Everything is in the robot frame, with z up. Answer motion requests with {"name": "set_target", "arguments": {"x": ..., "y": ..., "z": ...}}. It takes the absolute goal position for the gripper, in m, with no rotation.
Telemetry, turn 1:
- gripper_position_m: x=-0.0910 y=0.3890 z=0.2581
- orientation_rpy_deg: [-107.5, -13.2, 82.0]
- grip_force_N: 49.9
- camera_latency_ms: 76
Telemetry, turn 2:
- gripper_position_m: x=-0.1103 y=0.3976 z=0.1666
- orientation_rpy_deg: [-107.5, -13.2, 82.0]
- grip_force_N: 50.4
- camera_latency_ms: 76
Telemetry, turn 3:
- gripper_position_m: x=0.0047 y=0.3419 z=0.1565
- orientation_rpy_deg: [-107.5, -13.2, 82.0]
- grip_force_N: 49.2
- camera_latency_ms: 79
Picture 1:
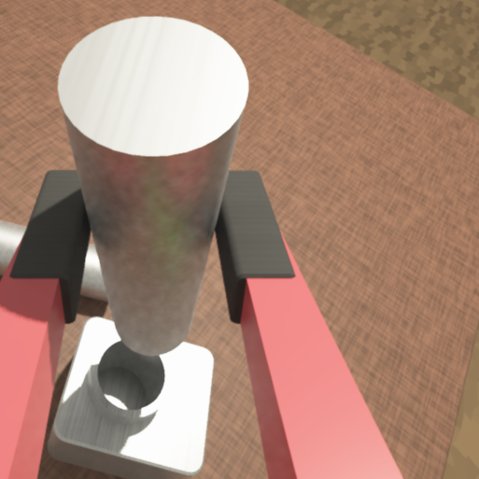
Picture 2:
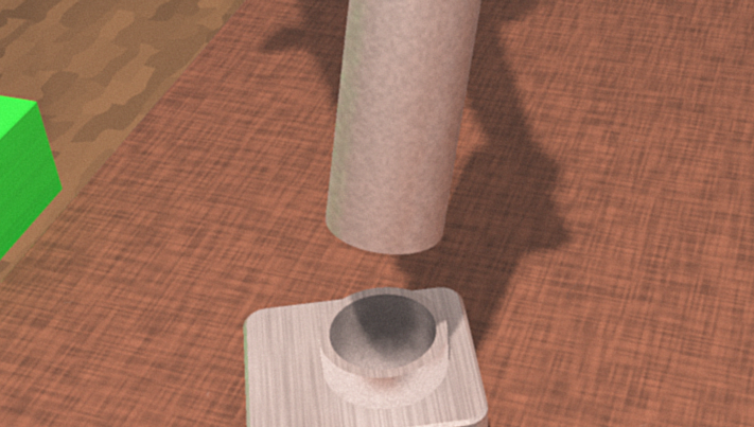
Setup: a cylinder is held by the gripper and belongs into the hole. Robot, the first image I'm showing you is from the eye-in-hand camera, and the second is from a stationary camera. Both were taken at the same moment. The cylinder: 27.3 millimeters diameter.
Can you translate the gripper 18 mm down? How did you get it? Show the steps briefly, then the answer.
Now at x=0.0047 y=0.3419 z=0.1565
Move by x=0.0000 y=0.0000 z=-0.0180
x: 0.0047 + 0.0000 = 0.0047
y: 0.3419 + 0.0000 = 0.3419
z: 0.1565 - 0.0180 = 0.1385
Answer: {"name": "set_target", "arguments": {"x": 0.0047, "y": 0.3419, "z": 0.1385}}
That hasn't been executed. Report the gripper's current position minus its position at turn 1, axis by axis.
x=0.0957 y=-0.0471 z=-0.1016
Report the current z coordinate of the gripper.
0.1565
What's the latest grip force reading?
49.2 N
